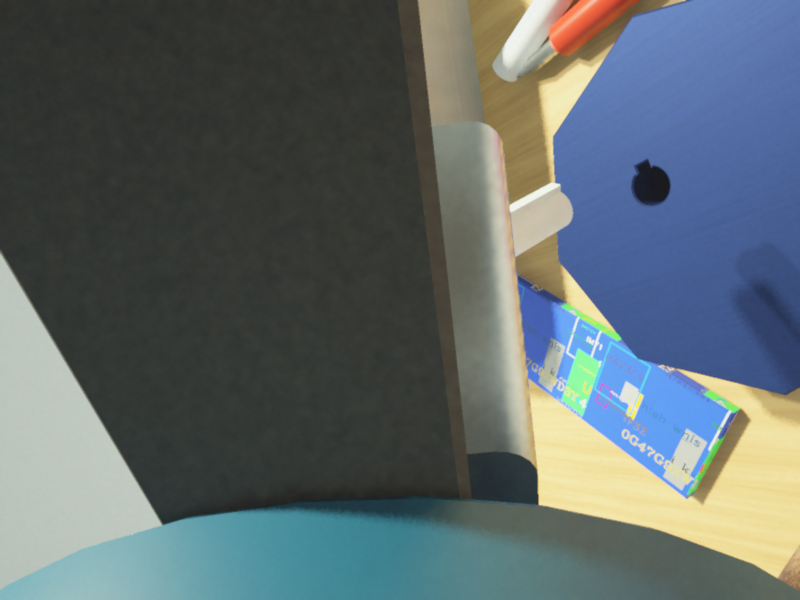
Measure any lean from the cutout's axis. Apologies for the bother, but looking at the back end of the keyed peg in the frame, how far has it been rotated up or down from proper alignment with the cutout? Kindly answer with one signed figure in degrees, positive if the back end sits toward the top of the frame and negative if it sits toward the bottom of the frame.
-12°

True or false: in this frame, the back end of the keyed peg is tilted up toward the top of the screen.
False

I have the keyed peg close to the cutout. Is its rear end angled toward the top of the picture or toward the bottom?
Bottom

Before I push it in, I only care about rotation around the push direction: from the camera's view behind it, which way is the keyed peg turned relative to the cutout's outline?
Clockwise

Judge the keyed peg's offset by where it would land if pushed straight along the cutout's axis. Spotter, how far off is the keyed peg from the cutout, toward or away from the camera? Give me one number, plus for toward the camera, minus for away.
+1 mm

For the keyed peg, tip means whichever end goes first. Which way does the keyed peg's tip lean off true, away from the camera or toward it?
Toward
